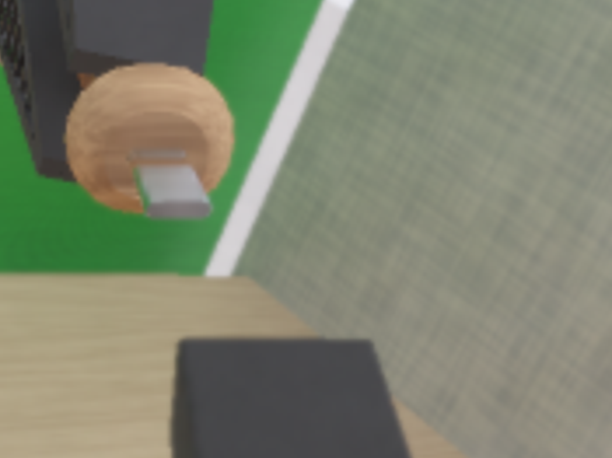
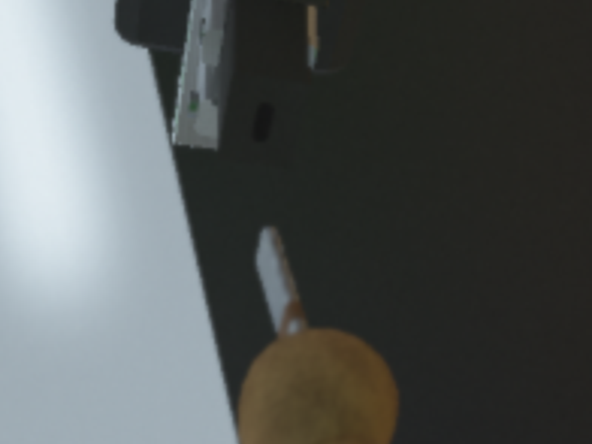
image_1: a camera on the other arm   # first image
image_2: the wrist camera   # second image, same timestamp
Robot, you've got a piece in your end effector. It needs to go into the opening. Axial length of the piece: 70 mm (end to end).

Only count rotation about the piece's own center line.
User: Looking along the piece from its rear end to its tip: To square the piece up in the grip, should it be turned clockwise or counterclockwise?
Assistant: counterclockwise

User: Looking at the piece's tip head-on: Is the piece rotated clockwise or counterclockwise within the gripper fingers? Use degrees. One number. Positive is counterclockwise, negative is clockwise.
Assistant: 12.6

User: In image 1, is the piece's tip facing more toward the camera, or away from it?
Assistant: toward
